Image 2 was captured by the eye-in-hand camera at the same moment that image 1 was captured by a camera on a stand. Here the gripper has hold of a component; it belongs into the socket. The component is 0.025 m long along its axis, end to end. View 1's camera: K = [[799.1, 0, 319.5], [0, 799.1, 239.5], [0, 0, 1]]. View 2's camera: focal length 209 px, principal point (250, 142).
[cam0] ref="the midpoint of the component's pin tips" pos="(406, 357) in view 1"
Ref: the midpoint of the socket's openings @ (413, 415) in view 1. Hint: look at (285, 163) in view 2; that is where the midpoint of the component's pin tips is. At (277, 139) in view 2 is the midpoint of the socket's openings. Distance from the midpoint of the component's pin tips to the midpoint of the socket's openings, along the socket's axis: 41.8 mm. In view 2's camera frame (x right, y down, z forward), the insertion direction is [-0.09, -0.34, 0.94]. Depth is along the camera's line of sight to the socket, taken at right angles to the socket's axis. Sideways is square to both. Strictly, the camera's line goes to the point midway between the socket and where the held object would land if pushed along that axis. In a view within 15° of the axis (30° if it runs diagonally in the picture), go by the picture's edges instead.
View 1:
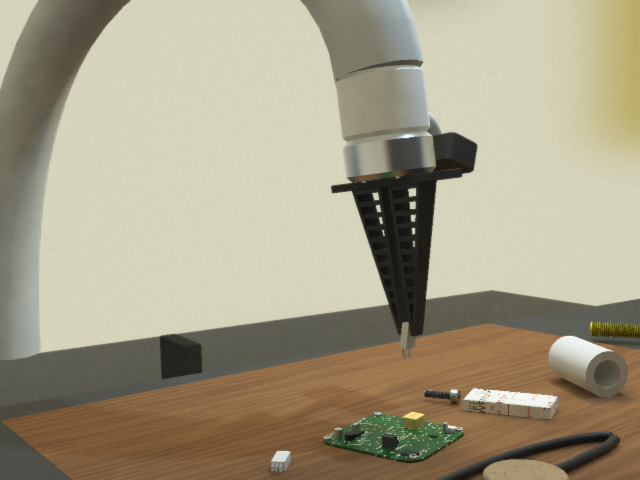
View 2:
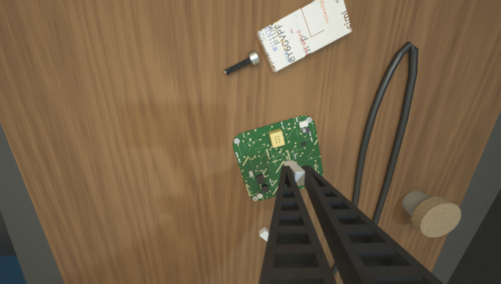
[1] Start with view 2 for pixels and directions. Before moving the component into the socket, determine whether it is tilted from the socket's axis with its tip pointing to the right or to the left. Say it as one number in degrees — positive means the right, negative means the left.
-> -7
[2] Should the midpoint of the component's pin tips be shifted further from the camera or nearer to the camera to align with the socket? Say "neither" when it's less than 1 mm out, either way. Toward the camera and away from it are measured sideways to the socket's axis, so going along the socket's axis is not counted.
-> neither
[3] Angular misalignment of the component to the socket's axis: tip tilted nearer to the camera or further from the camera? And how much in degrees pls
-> further, 1 degree
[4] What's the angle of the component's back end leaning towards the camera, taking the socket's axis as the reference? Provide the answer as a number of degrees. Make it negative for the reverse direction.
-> 1
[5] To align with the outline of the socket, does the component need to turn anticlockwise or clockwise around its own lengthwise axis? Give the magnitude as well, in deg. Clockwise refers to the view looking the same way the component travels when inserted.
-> Unclear from this view: probably between 12 degrees clockwise and 26 degrees anticlockwise. A closer look or another angle would help.
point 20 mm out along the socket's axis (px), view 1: (413, 387)
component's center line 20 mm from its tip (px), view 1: (409, 329)
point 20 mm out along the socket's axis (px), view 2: (283, 148)
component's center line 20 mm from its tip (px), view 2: (296, 175)
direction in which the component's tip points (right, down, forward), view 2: [-0.19, -0.26, 0.95]
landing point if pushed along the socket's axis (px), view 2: (273, 142)
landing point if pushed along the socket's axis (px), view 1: (407, 414)
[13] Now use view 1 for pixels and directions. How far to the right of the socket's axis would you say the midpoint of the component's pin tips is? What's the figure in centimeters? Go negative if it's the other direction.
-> -0.46
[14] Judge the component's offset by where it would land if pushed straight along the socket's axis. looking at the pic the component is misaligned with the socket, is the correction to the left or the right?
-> to the right
